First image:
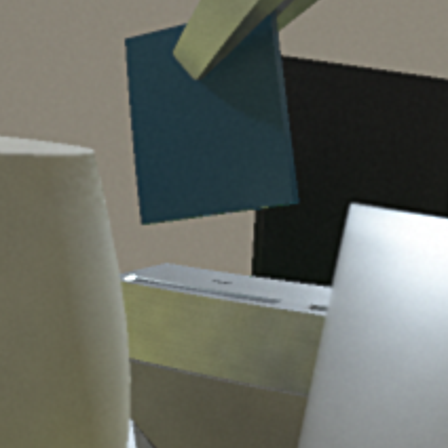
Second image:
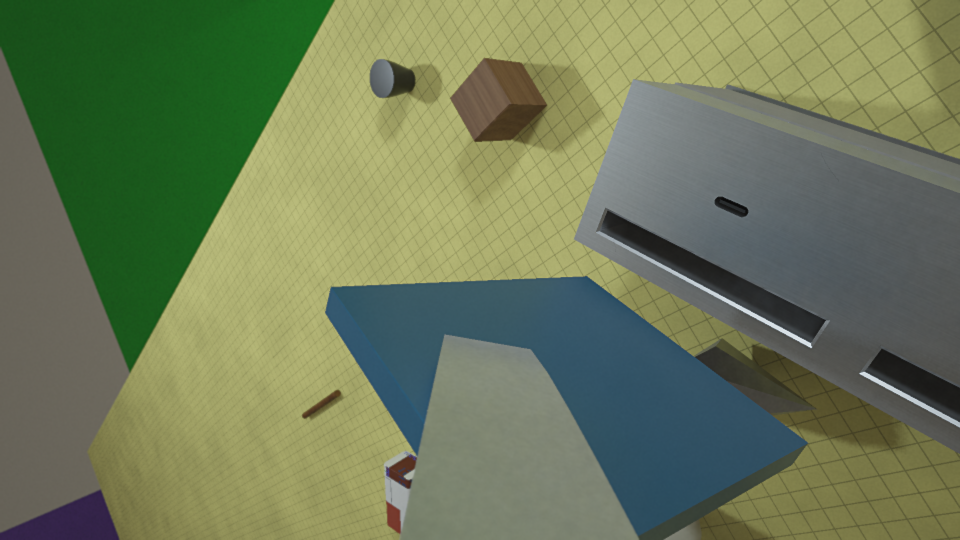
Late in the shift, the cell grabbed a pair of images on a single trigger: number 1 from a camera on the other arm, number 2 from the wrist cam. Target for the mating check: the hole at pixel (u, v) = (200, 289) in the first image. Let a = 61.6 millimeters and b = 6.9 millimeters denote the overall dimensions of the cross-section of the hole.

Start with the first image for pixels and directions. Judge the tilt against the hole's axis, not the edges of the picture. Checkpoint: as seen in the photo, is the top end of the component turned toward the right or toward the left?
left
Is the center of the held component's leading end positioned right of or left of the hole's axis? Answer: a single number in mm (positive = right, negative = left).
4.6
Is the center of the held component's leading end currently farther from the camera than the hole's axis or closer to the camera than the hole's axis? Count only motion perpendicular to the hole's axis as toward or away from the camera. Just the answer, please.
Closer
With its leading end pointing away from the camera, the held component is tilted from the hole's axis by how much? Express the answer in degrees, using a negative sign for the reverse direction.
-10
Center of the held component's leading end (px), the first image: (217, 214)
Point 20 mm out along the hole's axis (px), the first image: (203, 236)
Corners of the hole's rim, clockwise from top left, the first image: (125, 278), (135, 276), (280, 300), (273, 303)
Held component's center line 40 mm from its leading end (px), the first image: (204, 103)
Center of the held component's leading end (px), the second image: (674, 355)
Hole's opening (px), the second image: (698, 271)
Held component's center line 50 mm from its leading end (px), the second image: (508, 391)
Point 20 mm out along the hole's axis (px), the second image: (669, 288)
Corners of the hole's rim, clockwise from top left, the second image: (606, 210), (825, 321), (810, 344), (598, 231)
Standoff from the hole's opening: 30.1 mm
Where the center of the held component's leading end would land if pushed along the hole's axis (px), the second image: (717, 319)
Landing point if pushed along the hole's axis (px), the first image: (212, 297)
